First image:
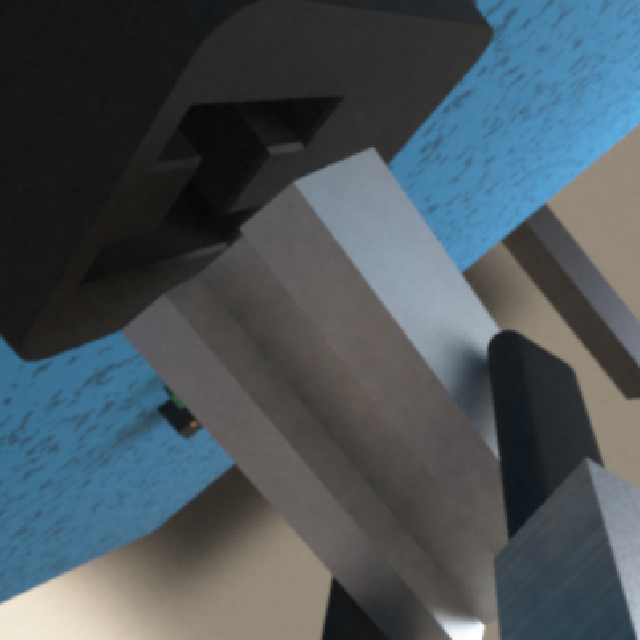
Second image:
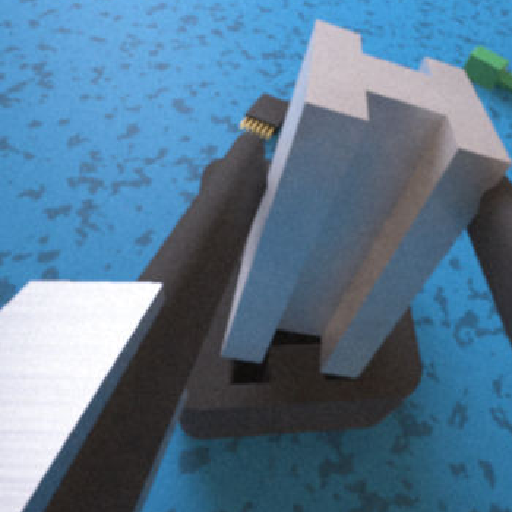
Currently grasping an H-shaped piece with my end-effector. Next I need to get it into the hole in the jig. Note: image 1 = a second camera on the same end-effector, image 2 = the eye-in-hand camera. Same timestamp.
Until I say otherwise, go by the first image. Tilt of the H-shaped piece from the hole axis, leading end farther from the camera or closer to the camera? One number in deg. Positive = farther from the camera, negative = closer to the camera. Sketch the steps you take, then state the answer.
If it were straight, the H-shaped piece would be seen about 74° from end-on
It's seen about 85° from end-on
Its rear end leans 85 - 74 = 11° farther from the camera, so its leading end points closer to the camera
So: -11
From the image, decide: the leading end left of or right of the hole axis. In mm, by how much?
0.9 mm right
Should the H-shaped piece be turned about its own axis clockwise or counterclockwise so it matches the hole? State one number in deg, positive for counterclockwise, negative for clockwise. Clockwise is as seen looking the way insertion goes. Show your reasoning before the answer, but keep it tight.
Across its leading end, its midline runs from (181, 295) to (338, 161)
Matched to the hole, that would run from (188, 291) to (332, 164)
So it's rolled about 8° clockwise
So: 8
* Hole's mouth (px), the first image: (214, 191)
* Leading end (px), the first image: (254, 233)
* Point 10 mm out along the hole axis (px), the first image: (250, 235)
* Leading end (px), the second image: (296, 306)
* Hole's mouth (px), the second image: (297, 317)
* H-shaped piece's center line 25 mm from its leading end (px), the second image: (318, 259)
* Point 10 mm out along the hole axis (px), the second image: (301, 305)
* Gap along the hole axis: 10.5 mm
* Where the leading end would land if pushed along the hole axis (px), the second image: (293, 319)
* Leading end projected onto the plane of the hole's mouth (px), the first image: (215, 186)
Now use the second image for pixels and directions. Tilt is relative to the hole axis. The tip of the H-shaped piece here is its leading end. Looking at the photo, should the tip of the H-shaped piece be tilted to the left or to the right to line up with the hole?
To the right.
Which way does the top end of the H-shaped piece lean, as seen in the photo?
Right
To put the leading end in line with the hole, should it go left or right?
Right
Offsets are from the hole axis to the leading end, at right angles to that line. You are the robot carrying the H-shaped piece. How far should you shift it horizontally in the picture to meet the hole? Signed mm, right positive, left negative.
+1.3 mm
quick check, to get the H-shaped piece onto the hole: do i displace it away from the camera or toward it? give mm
away from the camera, 1.1 mm
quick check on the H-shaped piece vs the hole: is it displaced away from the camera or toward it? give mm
toward the camera, 1.1 mm
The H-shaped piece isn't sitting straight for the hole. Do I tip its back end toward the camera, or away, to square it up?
Toward
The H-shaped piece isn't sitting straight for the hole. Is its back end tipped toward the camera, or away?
Away
